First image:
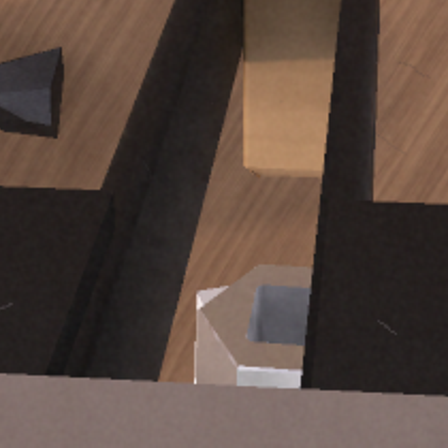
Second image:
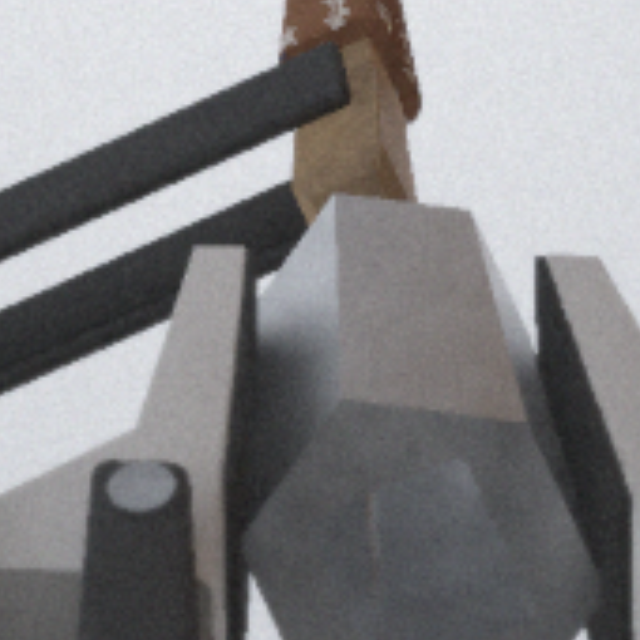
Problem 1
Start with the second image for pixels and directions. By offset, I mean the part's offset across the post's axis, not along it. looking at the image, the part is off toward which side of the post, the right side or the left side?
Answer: the right side
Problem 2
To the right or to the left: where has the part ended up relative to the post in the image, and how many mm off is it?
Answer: To the right, 3.0 mm
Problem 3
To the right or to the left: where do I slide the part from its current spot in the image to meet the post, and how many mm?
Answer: To the left, 3.0 mm
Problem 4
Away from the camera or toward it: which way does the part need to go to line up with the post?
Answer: away
